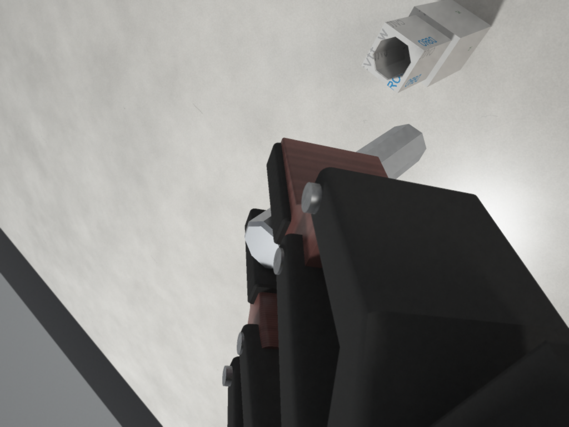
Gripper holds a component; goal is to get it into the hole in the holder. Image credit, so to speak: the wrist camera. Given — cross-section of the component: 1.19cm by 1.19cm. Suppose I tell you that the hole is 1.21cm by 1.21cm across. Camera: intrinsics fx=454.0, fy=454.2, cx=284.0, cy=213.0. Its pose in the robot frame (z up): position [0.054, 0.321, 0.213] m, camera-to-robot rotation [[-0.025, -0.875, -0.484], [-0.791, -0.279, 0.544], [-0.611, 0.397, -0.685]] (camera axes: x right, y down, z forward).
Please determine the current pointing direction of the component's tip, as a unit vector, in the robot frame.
[0.06, -0.04, -1.00]

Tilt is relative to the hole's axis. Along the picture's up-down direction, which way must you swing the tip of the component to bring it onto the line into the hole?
Downward

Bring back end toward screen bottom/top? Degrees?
Toward screen top, 1.7°

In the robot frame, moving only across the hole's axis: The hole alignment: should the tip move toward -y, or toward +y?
+y

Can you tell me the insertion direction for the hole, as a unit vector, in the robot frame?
[0.00, 0.00, -1.00]

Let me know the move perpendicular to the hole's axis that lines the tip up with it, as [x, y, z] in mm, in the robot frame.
[21.8, 13.6, 0.0]

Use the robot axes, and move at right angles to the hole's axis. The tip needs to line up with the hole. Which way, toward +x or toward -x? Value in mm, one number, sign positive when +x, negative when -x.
21.8

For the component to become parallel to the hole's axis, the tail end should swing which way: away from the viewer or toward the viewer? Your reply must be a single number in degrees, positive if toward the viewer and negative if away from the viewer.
4.2
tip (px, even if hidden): [407, 142]
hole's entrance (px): [391, 58]
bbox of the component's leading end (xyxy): [392, 126, 424, 158]
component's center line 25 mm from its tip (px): [364, 174]
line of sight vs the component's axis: 33.8°
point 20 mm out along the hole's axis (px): [359, 69]

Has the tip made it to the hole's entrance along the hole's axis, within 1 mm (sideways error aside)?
no
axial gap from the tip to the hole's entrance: 12.0 mm
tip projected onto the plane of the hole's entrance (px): [423, 132]
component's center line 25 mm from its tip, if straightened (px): [368, 169]
